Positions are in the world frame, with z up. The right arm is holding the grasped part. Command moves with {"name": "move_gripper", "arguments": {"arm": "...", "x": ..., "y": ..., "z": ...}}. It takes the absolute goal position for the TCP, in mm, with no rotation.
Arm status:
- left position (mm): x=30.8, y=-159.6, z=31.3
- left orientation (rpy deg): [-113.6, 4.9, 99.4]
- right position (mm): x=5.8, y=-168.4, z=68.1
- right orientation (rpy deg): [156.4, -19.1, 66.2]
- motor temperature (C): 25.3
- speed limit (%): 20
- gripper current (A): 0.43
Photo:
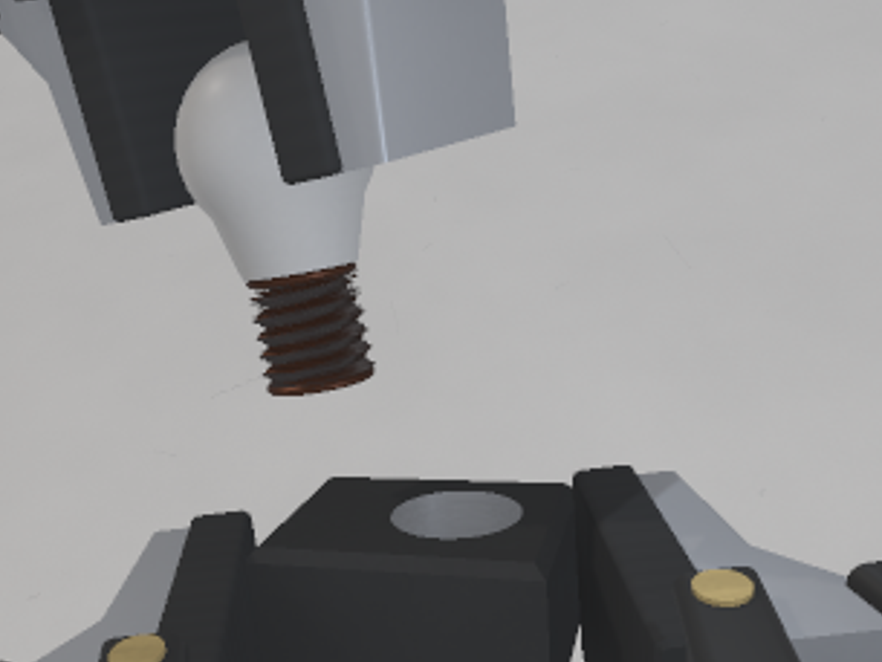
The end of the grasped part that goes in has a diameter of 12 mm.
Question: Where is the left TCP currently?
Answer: x=30.8, y=-159.6, z=31.3

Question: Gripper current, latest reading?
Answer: 0.43 A

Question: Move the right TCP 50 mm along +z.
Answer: {"name": "move_gripper", "arguments": {"arm": "right", "x": 5.8, "y": -168.4, "z": 118.1}}
